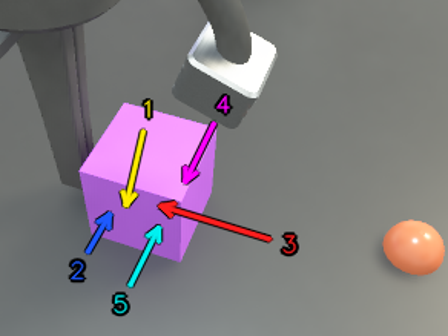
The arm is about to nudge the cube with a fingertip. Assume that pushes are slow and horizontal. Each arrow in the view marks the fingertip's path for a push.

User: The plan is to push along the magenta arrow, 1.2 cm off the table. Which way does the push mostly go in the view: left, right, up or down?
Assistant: down

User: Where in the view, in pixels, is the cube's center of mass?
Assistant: (152, 182)

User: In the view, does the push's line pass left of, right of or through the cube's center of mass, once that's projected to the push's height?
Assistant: Right of it

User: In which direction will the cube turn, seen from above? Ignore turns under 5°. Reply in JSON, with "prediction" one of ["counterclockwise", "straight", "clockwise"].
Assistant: {"prediction": "clockwise"}
